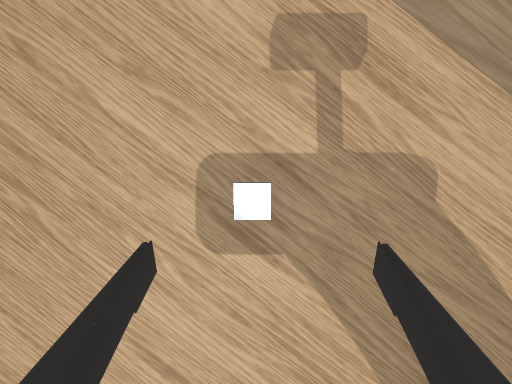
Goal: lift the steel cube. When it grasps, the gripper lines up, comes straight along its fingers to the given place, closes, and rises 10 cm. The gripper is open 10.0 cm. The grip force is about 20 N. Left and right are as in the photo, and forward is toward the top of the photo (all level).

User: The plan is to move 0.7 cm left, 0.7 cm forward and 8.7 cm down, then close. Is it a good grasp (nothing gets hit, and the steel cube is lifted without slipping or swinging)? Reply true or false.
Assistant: true

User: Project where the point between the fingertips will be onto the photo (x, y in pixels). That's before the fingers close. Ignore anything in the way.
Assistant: (254, 216)
